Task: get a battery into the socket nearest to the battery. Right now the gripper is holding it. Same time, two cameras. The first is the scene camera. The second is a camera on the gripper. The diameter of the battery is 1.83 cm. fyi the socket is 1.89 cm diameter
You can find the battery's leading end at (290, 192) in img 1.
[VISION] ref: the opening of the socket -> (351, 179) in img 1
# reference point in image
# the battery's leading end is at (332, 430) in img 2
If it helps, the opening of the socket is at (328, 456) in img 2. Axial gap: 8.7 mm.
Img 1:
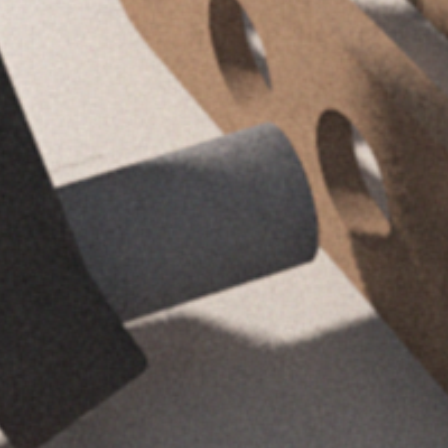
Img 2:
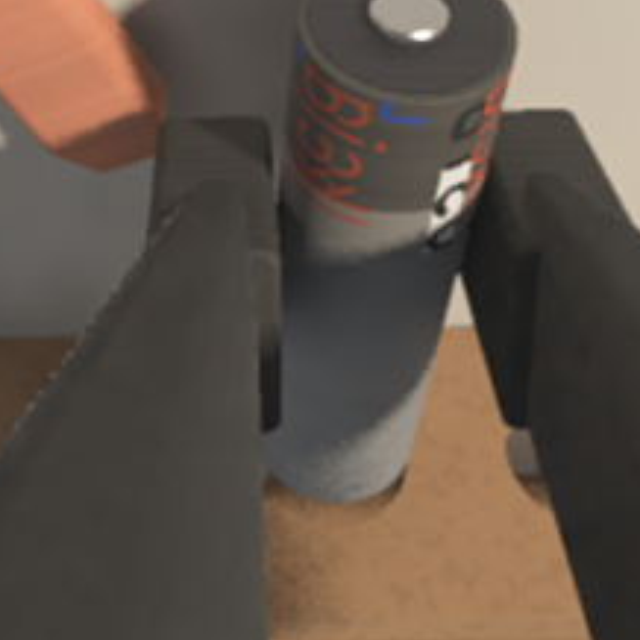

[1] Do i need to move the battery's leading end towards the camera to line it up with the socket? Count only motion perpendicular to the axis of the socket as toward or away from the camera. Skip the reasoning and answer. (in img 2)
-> no
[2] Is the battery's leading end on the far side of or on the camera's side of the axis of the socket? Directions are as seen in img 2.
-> camera's side
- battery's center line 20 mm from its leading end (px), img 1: (141, 239)
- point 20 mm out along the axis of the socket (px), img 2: (333, 364)
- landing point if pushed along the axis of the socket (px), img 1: (351, 169)
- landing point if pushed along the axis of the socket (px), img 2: (330, 468)
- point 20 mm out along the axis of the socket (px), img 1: (209, 232)
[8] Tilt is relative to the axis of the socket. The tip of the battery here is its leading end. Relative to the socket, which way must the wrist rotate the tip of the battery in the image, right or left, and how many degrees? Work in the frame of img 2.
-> Right, 4 degrees
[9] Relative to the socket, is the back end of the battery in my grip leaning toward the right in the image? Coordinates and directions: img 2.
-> Yes
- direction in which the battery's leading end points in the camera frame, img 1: [0.92, -0.28, 0.28]
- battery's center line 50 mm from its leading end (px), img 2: (385, 142)
